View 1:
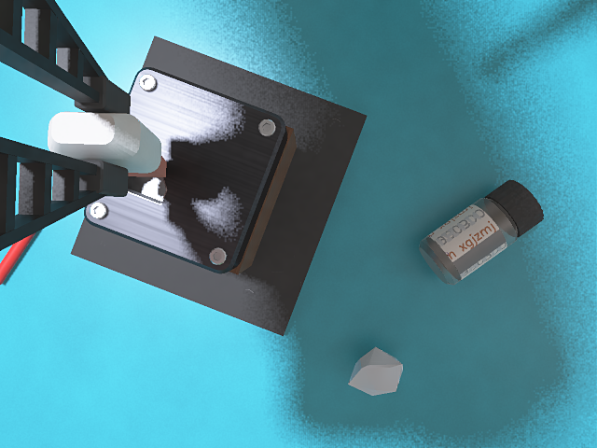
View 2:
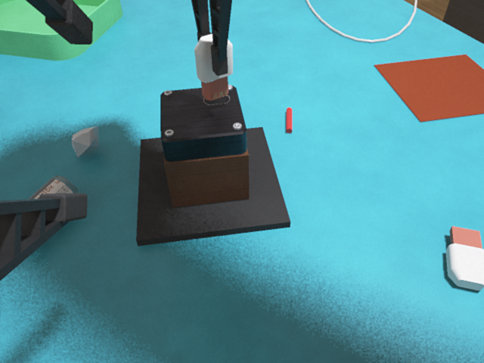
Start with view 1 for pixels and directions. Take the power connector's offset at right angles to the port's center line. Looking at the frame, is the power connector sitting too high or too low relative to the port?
Too high
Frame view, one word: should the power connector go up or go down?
down
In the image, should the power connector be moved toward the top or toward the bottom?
Bottom
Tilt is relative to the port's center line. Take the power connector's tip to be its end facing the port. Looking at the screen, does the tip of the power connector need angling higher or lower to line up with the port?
Higher
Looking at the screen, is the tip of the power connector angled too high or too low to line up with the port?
Too low
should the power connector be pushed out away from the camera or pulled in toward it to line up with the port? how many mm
pushed out away from the camera, 0.7 mm
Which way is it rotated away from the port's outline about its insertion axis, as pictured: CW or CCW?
CCW
